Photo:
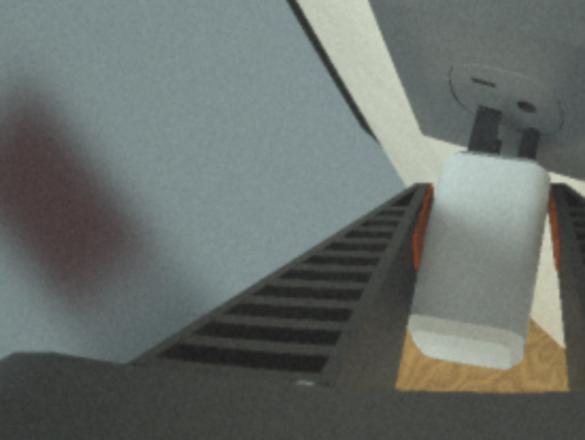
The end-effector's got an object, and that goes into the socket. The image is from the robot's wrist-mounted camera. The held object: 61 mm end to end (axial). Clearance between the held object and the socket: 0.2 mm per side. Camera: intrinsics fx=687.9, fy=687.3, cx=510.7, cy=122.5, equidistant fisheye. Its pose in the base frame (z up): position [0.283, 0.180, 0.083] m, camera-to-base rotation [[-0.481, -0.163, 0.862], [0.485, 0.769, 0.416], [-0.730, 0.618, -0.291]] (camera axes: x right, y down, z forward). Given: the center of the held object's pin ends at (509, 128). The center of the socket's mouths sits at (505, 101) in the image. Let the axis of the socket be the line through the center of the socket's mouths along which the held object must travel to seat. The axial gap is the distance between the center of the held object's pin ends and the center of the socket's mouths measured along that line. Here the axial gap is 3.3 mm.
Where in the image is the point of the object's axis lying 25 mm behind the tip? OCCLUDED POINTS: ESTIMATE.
(492, 211)

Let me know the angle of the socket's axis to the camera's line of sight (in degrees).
61

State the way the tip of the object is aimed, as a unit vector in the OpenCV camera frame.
[0.17, -0.81, 0.57]

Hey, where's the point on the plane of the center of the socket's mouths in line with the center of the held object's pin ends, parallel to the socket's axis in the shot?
(513, 118)

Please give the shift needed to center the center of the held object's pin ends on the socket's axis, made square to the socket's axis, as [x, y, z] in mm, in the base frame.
[-3.4, -6.9, 0.7]

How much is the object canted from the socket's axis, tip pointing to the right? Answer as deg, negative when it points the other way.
-9

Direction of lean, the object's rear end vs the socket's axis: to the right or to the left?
Right

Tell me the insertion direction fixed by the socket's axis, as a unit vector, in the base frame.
[0.36, -0.27, -0.89]

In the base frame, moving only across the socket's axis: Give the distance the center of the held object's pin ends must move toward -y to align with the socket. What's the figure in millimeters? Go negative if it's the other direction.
6.9

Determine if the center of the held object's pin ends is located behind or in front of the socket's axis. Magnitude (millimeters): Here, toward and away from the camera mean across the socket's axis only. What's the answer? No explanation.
6.7 mm behind

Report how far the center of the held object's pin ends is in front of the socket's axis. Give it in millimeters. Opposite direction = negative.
-6.7

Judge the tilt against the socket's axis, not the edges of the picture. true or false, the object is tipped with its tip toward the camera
false
